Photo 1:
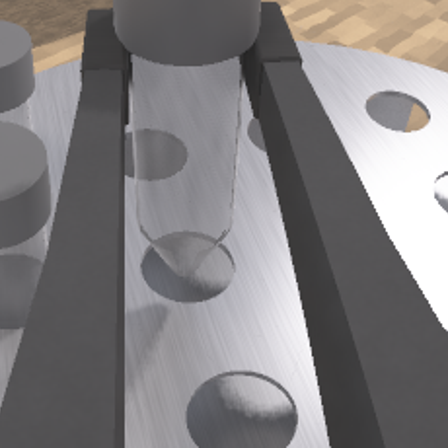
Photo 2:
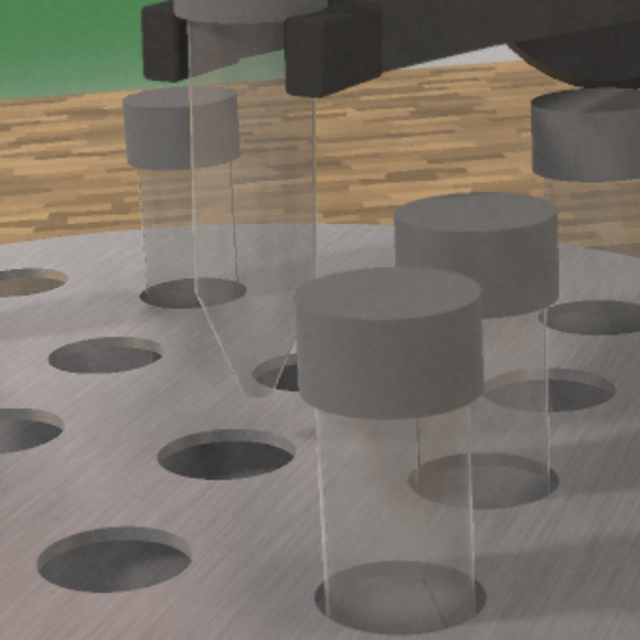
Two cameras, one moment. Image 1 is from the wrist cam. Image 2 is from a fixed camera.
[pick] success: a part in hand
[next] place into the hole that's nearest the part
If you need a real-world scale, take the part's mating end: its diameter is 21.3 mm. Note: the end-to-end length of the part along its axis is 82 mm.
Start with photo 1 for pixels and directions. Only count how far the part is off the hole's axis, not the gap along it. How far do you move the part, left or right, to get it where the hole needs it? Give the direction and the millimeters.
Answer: 1 mm right
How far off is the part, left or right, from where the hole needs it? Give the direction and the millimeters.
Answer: 1 mm left
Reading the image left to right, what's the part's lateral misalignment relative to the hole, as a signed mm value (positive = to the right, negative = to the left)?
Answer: -1 mm
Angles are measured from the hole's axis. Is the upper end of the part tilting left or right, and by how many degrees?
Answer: Left, 3 degrees
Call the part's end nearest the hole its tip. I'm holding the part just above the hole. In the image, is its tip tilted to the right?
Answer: Yes
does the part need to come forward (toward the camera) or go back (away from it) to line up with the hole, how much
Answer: back, 8 mm
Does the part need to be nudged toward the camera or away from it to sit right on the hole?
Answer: Away from it
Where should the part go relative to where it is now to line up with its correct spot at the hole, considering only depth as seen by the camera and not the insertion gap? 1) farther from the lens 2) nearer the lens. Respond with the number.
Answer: 1
